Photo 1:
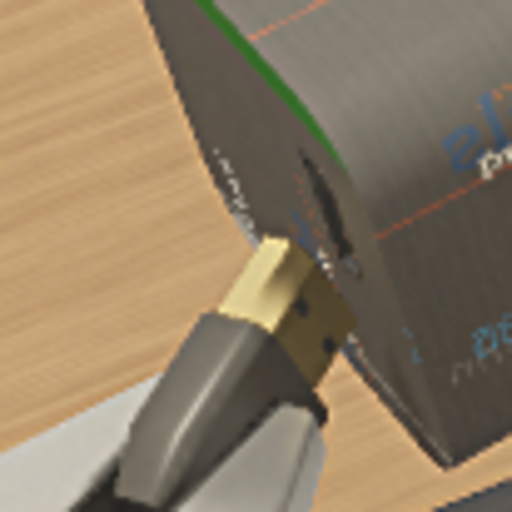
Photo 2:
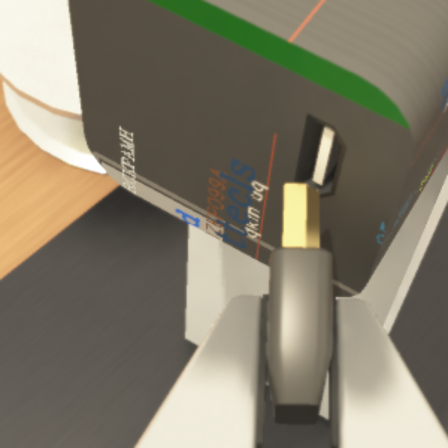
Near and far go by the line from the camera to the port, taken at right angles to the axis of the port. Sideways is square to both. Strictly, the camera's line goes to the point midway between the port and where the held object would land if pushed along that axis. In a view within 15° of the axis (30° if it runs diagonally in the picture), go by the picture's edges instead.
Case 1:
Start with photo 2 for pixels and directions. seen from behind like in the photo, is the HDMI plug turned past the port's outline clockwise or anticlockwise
anticlockwise
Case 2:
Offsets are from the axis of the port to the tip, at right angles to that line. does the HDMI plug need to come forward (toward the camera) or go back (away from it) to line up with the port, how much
forward, 6.3 mm
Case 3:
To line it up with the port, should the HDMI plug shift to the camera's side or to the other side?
the camera's side
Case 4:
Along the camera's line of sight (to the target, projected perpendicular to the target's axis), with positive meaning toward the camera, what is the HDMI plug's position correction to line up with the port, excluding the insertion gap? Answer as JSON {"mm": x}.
{"mm": 6.3}
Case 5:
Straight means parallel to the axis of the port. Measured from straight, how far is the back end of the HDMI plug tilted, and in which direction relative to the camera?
3°, away from the camera
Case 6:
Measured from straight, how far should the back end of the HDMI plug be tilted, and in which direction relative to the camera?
3°, toward the camera
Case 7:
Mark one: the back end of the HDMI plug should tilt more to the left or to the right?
left
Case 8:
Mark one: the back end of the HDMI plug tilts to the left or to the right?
right
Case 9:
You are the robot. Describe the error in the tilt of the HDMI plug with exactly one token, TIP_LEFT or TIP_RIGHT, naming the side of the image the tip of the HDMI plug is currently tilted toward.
TIP_LEFT
